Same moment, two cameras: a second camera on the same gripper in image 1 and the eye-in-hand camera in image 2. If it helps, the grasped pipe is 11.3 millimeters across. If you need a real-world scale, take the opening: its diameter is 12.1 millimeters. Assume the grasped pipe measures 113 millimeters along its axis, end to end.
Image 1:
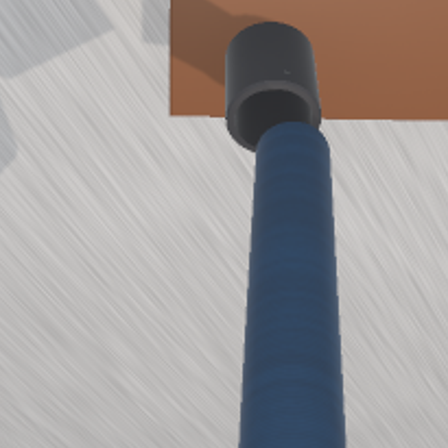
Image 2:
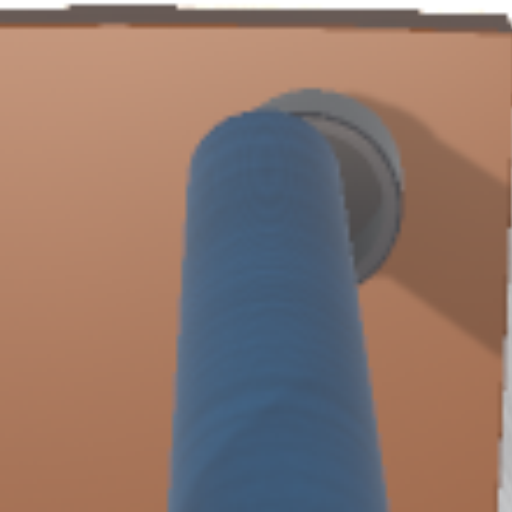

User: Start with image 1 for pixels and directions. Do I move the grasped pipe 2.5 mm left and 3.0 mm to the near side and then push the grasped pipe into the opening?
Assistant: Not yet. Swing the grasped pipe's tail end 3° right and 9° to the far side, pivoting on its tip. Then make that move, and slide it straight in.
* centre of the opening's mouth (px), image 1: [273, 120]
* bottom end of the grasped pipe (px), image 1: [293, 153]
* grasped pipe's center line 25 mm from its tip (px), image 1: [292, 250]
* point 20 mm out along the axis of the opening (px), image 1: [280, 208]
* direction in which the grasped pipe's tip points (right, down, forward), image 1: [-0.03, -0.45, 0.89]
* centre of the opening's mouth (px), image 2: [305, 207]
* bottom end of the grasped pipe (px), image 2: [264, 182]
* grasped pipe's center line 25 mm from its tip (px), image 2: [269, 298]
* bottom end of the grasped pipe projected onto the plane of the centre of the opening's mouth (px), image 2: [267, 172]
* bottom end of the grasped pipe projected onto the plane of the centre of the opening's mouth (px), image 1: [291, 134]
